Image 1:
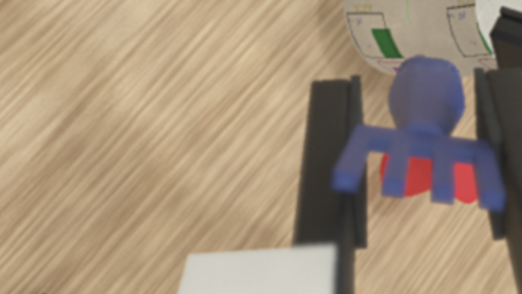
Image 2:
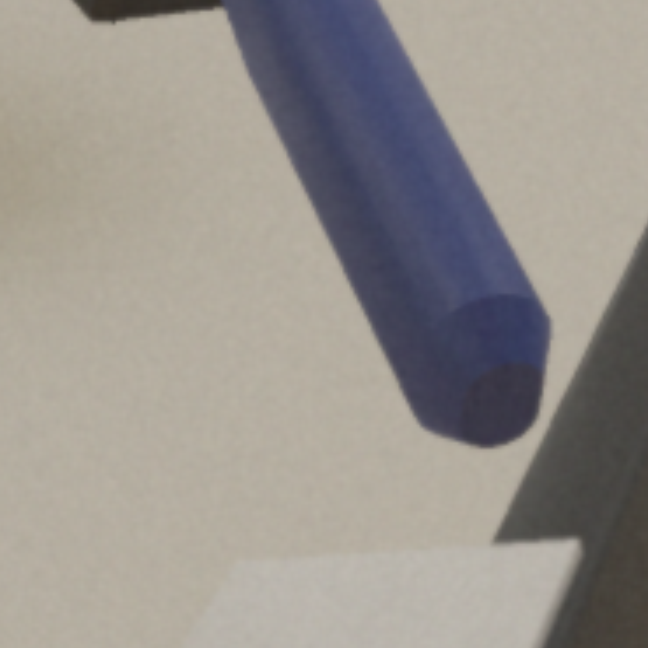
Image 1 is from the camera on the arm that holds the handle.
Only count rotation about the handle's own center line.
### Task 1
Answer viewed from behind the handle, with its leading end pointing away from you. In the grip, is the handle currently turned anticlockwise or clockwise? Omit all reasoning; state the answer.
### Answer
Clockwise
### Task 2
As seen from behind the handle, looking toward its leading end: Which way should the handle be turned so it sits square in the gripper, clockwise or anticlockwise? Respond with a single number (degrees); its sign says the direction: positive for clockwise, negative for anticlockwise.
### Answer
-10.9
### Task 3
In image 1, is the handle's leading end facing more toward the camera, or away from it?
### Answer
Away
